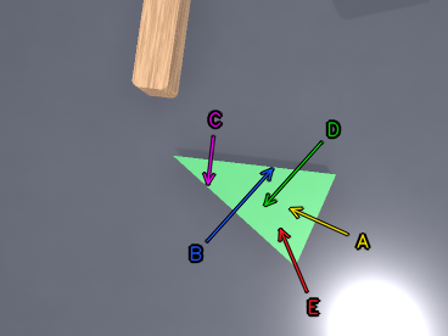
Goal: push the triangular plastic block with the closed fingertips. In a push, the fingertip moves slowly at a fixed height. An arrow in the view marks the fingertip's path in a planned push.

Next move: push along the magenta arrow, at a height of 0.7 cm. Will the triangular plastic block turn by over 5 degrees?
Yes.
